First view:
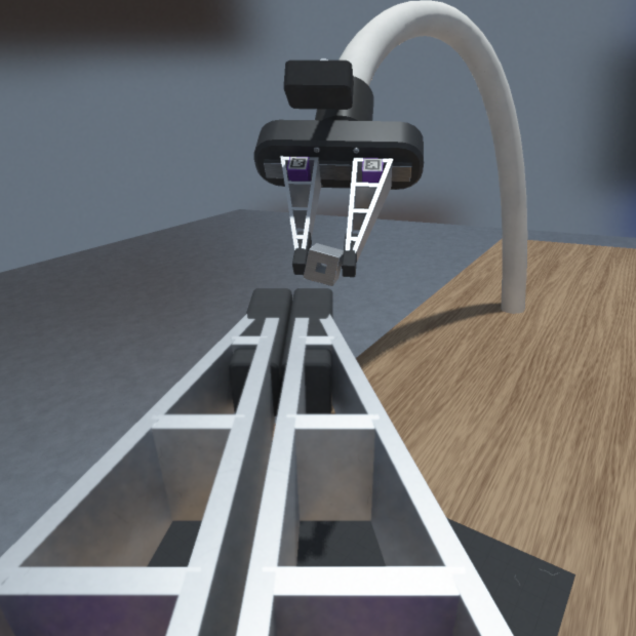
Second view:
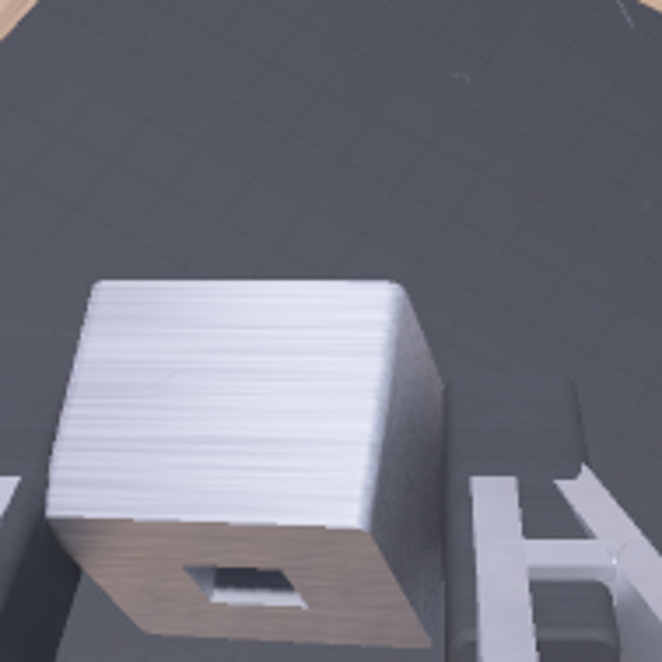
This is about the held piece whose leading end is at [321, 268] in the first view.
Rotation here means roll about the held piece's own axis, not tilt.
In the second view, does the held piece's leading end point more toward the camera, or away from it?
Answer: away
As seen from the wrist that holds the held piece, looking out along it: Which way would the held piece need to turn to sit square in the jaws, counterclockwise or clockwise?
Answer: clockwise
